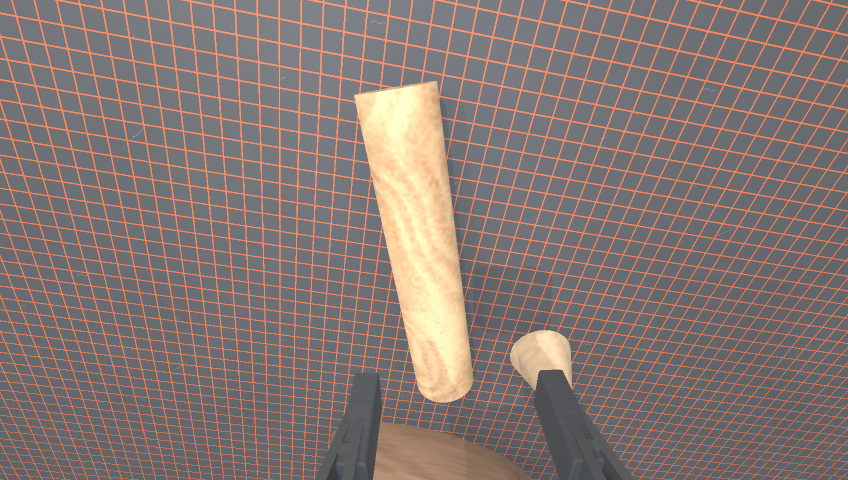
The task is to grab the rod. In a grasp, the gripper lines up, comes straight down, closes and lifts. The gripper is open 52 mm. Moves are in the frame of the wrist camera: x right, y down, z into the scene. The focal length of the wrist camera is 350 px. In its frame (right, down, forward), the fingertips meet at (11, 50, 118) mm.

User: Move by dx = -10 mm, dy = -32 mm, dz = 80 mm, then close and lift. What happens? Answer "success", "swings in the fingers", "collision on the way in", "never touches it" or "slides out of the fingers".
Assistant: slides out of the fingers

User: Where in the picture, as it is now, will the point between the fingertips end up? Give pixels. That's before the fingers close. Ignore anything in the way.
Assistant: (426, 272)
